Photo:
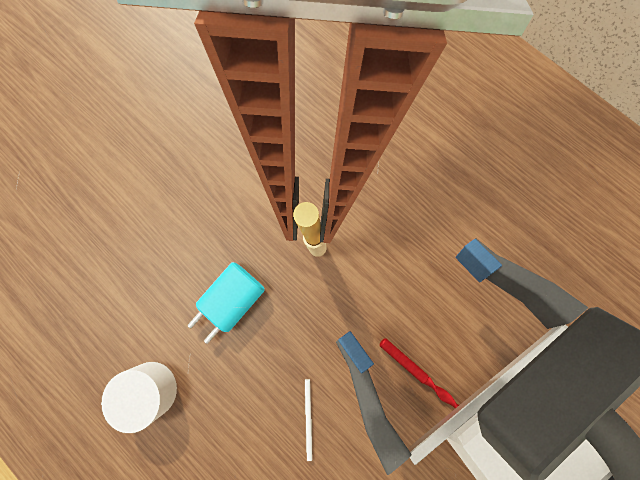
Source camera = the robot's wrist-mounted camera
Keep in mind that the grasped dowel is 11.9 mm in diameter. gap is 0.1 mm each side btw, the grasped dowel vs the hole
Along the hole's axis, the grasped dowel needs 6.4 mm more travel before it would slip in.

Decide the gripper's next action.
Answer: It's lined up and straight, so slide it straight in.
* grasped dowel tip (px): (313, 235)
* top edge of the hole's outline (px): (313, 228)
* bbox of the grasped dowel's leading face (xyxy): [304, 226, 322, 244]
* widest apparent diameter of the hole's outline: 18 px
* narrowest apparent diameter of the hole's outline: 17 px
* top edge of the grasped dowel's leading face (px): (313, 226)
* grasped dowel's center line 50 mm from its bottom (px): (308, 220)
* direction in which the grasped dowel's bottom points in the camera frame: [0.05, 0.14, 0.99]
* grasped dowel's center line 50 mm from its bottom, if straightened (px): (308, 220)
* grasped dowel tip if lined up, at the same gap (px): (313, 235)
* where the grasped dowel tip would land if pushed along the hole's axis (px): (313, 237)
